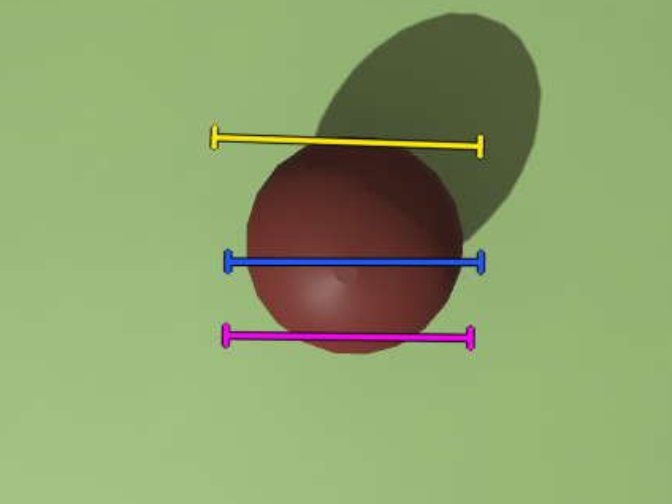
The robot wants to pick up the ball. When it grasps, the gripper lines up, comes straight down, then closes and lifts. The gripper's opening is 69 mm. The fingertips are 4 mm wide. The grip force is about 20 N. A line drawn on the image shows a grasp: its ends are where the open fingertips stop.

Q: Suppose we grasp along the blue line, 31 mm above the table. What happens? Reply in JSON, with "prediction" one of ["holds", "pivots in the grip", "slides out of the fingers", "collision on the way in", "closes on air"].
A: {"prediction": "holds"}
